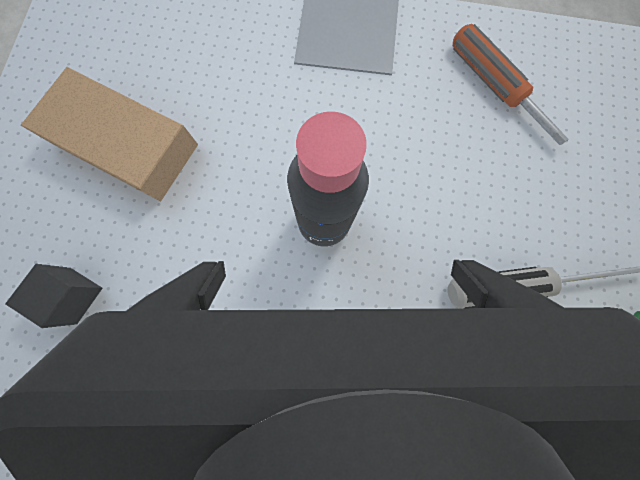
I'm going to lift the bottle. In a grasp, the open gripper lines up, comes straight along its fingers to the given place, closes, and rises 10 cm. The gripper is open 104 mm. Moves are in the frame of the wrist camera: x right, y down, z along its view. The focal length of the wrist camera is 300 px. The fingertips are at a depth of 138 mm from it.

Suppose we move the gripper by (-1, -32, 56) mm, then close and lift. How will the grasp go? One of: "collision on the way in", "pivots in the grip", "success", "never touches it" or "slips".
success

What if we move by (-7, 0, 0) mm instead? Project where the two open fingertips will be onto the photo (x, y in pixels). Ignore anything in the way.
(208, 268) and (435, 267)

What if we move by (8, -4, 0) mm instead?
(241, 260) and (468, 258)
